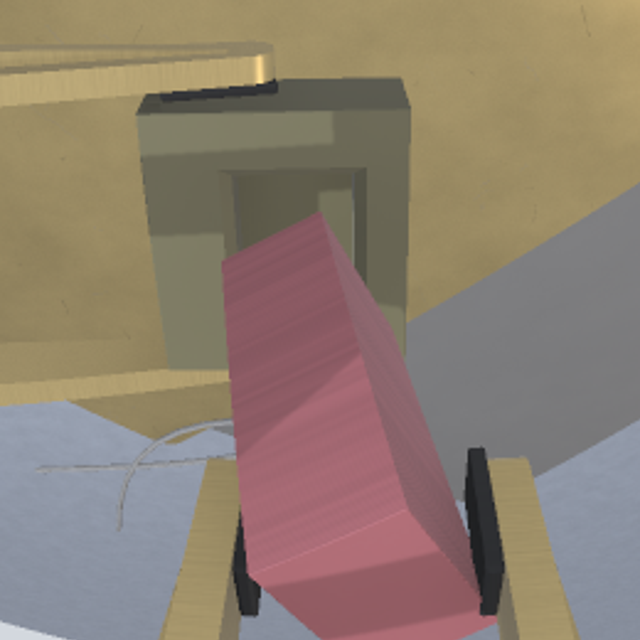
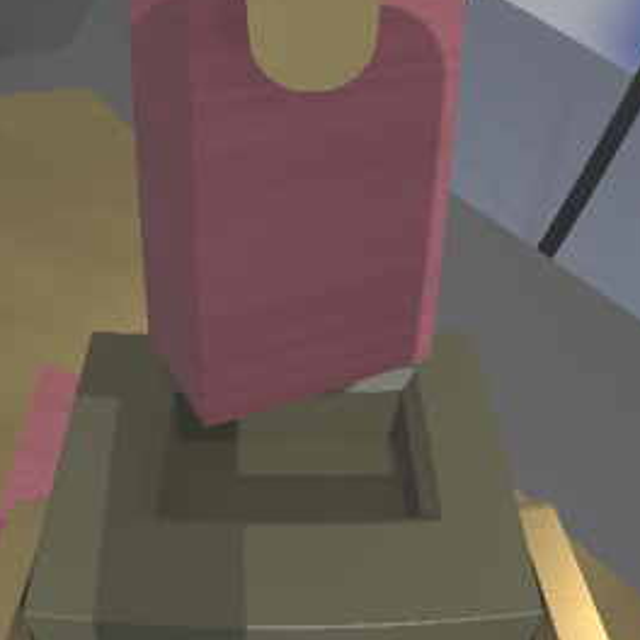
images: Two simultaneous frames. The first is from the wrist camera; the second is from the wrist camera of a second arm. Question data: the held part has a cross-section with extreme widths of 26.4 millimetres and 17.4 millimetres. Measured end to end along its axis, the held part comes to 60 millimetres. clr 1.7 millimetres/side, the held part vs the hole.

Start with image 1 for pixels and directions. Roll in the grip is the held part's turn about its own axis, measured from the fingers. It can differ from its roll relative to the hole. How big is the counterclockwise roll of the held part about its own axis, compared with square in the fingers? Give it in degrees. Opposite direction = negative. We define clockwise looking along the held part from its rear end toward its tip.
26
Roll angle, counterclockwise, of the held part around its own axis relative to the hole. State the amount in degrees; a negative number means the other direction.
26
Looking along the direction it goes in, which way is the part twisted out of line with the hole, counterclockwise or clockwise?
It's twisted 26° counterclockwise out of line.
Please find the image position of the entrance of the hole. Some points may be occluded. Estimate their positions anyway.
[295, 256]
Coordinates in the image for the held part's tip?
[309, 296]
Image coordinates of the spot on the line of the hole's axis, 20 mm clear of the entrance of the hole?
[295, 322]
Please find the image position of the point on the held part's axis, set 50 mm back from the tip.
[366, 533]
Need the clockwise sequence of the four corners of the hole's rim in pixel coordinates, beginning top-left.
[230, 180], [354, 178], [356, 323], [242, 325]
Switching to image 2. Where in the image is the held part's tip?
[286, 348]
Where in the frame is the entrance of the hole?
[288, 441]
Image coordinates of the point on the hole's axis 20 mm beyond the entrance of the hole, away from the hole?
[289, 315]
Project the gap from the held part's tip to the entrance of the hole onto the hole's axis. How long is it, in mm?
13 mm
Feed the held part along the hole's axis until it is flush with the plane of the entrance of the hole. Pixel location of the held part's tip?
[286, 427]
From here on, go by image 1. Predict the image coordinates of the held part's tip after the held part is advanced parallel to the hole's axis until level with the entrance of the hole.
[309, 254]
